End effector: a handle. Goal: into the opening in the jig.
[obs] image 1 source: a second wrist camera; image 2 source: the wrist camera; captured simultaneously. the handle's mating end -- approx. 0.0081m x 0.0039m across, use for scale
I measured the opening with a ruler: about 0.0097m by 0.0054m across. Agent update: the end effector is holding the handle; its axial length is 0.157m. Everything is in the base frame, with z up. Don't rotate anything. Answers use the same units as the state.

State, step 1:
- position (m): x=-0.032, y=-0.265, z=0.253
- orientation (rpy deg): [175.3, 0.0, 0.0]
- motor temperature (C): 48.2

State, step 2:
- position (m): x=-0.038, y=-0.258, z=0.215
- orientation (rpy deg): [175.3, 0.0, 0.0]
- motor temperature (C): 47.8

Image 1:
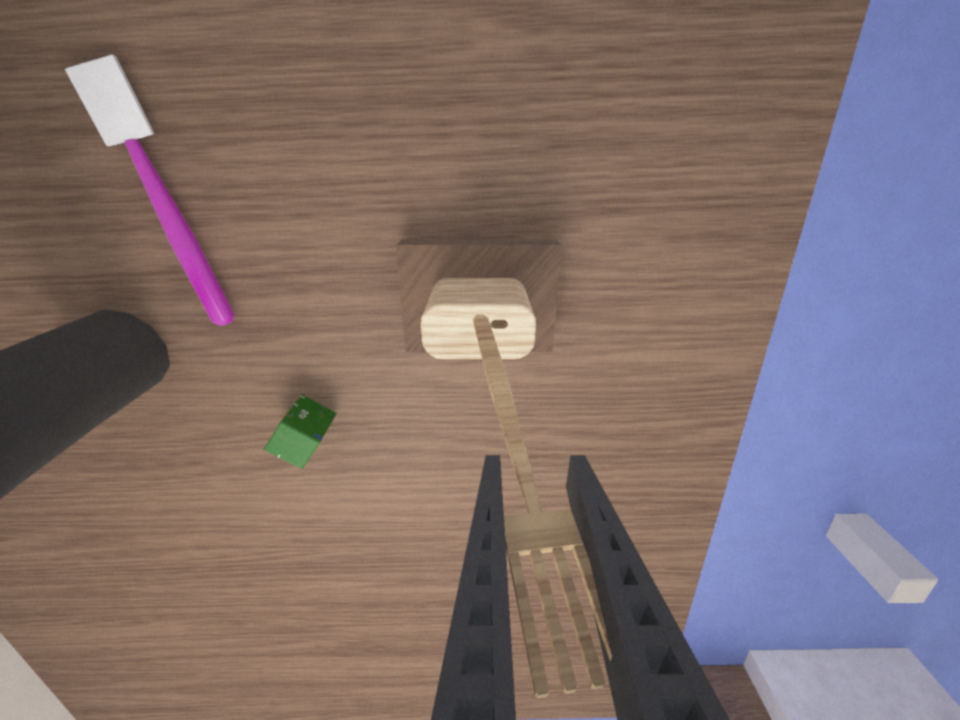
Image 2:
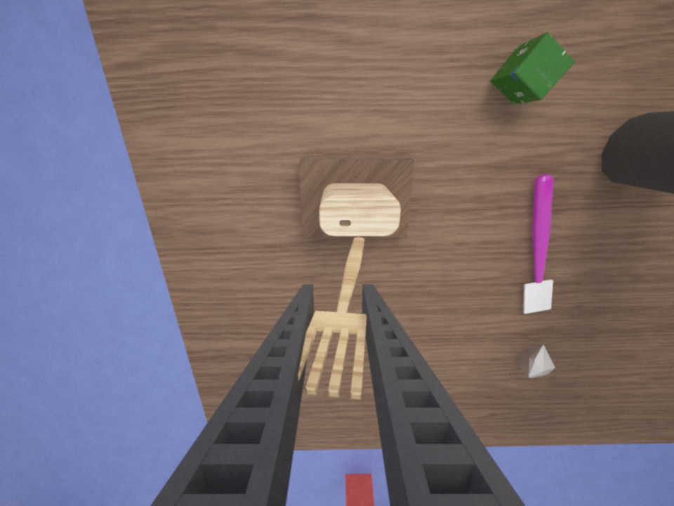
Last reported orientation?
[175.3, 0.0, 0.0]

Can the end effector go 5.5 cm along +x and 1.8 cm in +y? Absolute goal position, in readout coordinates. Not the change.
x=0.017, y=-0.240, z=0.215
